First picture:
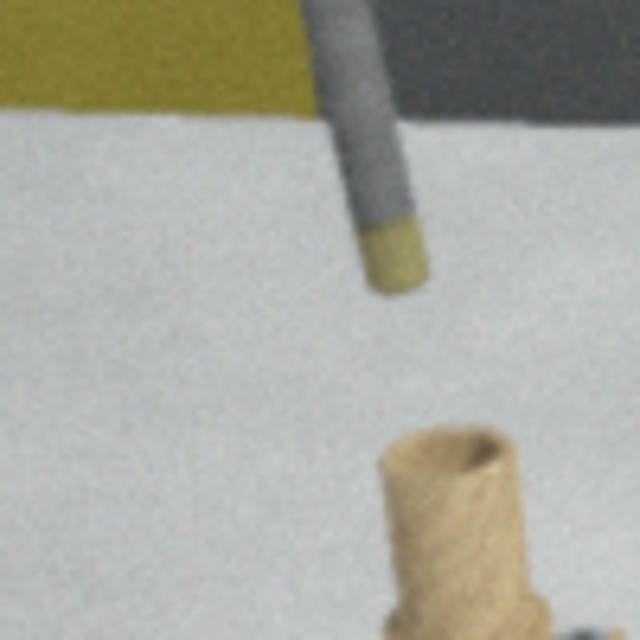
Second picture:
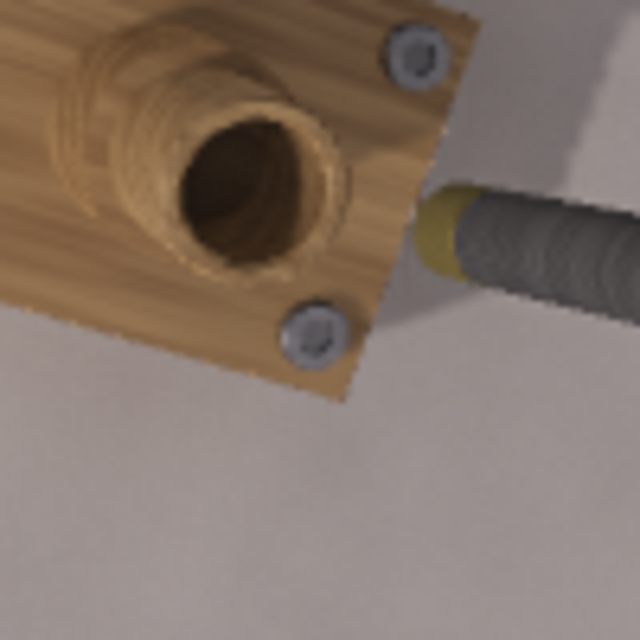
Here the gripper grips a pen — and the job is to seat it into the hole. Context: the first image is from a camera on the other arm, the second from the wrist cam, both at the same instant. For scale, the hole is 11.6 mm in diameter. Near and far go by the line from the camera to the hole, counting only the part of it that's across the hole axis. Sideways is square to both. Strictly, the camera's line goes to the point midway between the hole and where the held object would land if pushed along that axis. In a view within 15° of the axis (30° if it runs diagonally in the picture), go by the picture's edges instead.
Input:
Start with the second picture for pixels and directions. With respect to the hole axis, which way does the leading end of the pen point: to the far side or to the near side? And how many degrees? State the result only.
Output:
3° to the near side
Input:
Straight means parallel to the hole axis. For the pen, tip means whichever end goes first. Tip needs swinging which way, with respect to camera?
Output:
Away from the camera.
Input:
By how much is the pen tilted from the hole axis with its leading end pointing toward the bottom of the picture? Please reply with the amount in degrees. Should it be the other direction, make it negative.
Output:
+7
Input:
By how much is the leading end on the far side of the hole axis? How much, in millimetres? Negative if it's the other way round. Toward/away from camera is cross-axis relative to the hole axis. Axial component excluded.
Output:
+10
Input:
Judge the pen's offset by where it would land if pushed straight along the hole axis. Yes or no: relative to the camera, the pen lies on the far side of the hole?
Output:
Yes
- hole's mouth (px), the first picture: (447, 451)
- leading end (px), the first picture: (401, 288)
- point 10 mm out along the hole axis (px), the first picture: (437, 367)
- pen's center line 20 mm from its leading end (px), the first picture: (359, 114)
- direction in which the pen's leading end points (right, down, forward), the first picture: [0.16, 0.90, 0.41]
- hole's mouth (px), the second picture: (256, 192)
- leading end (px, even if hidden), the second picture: (452, 229)
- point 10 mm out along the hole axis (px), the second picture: (288, 212)
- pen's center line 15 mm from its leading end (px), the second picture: (537, 247)
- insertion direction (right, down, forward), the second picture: [-0.43, -0.09, 0.90]
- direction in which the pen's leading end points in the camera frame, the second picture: [-0.53, -0.02, 0.85]
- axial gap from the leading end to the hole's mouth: 15 mm
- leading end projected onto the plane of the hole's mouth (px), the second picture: (393, 197)
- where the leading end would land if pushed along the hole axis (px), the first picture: (416, 415)
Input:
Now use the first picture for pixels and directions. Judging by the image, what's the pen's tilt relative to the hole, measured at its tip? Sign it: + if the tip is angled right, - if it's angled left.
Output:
6°
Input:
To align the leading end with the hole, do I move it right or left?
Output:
right
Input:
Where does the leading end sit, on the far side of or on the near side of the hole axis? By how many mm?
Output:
11 mm to the far side
